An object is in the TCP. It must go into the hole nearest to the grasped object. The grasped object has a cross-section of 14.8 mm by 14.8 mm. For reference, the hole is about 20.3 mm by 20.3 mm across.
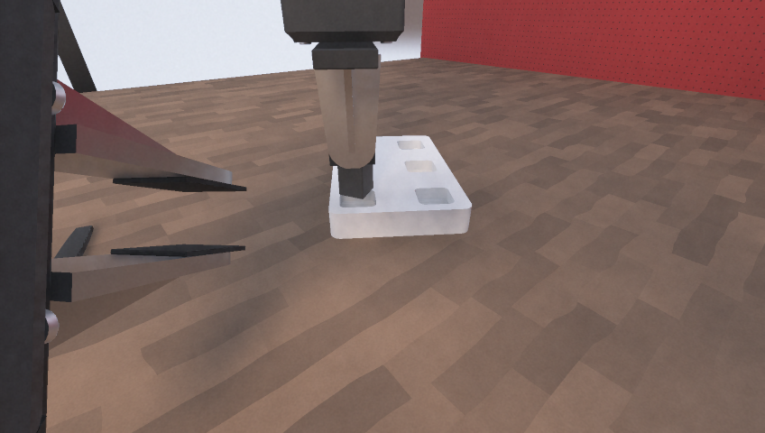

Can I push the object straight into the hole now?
No. Turn the object 26° anticlockwise, as seen from its rear end. Then guide it straight in.

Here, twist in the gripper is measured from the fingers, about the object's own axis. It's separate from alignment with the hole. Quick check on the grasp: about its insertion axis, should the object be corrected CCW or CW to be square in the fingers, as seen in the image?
CCW

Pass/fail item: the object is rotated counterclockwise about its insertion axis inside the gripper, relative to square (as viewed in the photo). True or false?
False

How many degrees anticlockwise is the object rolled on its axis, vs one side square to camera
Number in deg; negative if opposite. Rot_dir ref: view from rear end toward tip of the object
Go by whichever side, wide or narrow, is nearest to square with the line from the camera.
-26

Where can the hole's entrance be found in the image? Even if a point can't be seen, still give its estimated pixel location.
(357, 198)

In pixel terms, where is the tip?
(356, 191)

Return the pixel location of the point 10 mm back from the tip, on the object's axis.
(356, 175)

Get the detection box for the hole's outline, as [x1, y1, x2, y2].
[339, 189, 376, 207]

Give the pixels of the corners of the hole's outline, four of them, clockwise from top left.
(340, 190), (374, 189), (376, 206), (339, 207)

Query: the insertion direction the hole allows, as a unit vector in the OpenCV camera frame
[0.00, 0.86, 0.52]

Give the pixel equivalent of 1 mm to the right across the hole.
1.8

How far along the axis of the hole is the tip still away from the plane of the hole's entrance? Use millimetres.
3.8 mm

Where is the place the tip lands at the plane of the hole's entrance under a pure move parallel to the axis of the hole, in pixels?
(356, 197)
